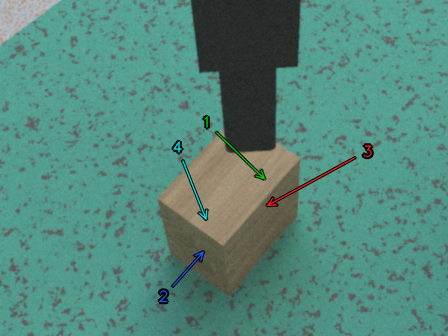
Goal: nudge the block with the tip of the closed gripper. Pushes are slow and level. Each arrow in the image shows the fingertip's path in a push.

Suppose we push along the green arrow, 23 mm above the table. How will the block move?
It slides, and turns clockwise by about 35° (seen from above).
